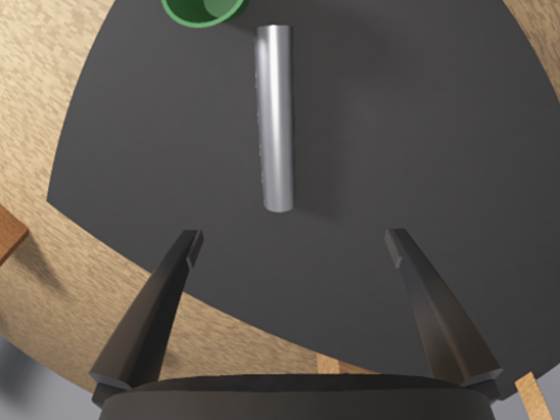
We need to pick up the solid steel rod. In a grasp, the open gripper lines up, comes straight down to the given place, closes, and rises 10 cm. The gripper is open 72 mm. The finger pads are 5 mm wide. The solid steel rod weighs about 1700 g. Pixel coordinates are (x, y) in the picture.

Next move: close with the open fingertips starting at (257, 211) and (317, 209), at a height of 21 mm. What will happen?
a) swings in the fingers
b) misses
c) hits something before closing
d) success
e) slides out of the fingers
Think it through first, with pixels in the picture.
Way in: clear.
Between the pads: nothing. They close 5 mm to the side of it.
Answer: b
